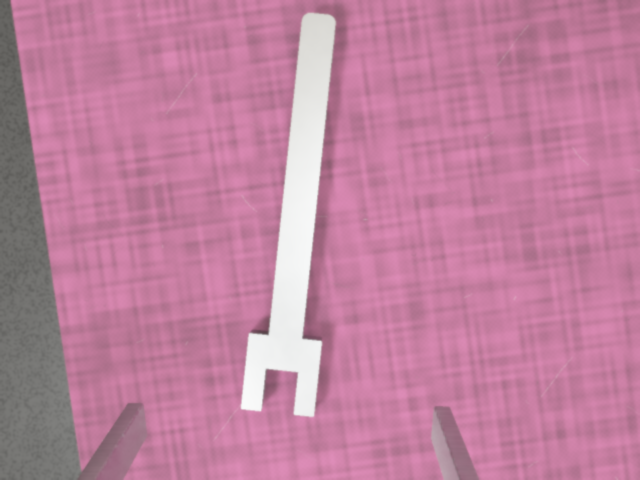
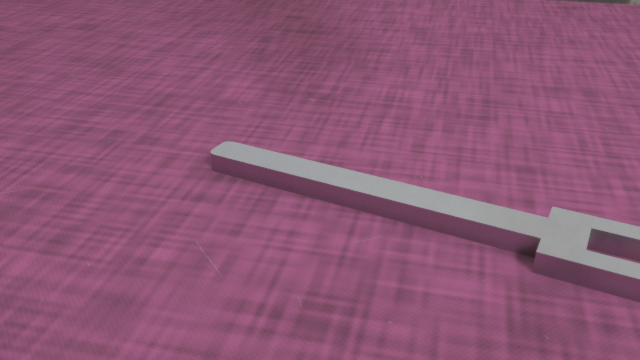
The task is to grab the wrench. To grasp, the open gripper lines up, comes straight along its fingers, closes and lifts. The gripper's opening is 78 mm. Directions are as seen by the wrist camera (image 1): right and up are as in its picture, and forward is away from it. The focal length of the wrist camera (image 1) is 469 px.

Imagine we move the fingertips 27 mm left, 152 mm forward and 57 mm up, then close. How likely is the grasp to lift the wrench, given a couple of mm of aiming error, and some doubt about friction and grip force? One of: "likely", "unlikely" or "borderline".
borderline

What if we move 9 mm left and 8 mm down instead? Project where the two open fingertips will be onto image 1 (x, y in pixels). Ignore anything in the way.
[115, 445] and [399, 449]

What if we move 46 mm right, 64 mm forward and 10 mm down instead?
[317, 383] and [508, 385]

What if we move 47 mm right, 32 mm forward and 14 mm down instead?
[318, 422] and [546, 425]
